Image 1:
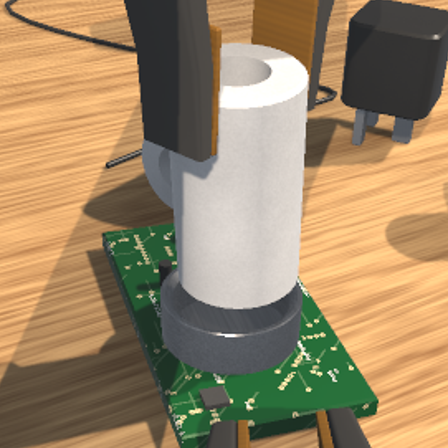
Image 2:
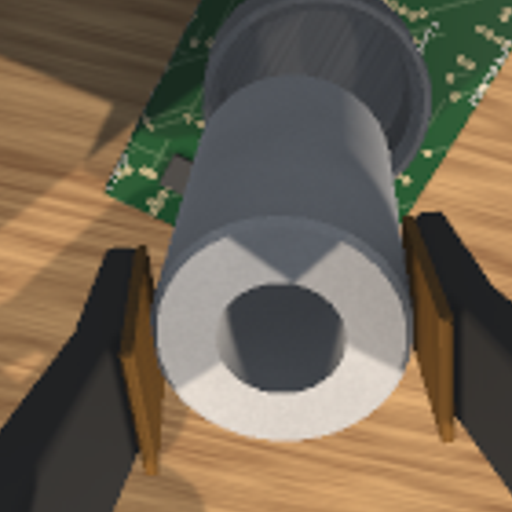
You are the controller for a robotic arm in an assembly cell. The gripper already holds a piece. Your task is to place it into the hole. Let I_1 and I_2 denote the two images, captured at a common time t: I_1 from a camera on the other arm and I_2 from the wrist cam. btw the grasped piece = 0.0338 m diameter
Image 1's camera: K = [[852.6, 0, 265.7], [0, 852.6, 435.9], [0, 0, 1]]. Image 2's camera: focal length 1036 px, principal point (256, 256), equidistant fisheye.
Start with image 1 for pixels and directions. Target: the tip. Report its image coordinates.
(238, 271)
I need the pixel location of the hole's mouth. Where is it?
(231, 291)
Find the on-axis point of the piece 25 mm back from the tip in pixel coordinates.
(237, 192)
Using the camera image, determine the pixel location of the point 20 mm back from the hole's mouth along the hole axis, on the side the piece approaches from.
(233, 232)
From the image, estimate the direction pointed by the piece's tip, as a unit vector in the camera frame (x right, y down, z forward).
[-0.02, 0.69, 0.72]
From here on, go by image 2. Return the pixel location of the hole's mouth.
(317, 106)
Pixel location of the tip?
(293, 166)
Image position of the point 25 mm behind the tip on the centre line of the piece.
(288, 229)
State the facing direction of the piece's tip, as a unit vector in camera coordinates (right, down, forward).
[0.06, -0.46, 0.88]
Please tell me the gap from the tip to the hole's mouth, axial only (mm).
13 mm
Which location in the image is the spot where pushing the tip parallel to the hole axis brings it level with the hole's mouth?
(291, 141)
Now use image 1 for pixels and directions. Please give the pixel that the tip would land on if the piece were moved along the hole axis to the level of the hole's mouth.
(237, 308)
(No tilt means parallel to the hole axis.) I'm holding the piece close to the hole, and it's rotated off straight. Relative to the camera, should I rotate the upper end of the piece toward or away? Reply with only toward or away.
away
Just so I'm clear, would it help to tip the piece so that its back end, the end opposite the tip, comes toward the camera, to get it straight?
No
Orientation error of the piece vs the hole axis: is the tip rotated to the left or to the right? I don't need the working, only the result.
right
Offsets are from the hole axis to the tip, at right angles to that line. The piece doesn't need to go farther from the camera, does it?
Yes, it does.
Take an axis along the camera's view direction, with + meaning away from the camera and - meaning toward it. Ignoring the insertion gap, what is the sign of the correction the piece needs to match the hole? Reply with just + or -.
+
